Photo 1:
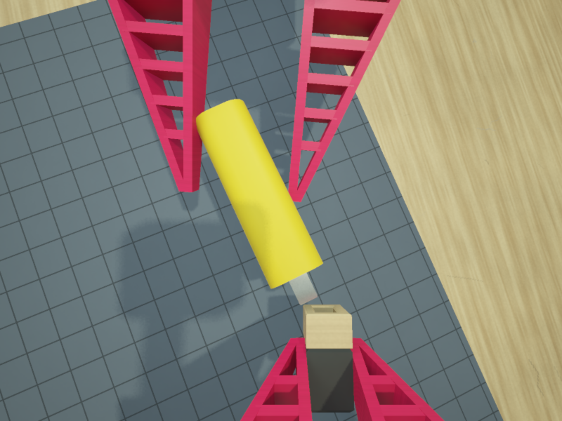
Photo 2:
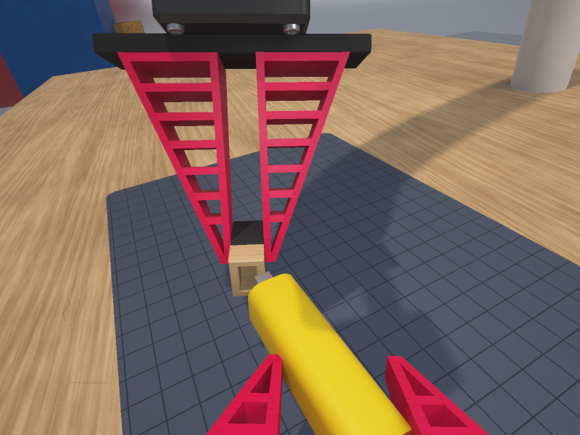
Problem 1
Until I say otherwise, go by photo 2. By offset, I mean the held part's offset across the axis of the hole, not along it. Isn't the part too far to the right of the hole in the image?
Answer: Yes
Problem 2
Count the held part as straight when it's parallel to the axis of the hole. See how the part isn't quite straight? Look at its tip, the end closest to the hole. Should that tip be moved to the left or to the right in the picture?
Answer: Right
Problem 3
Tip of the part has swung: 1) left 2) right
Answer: 1
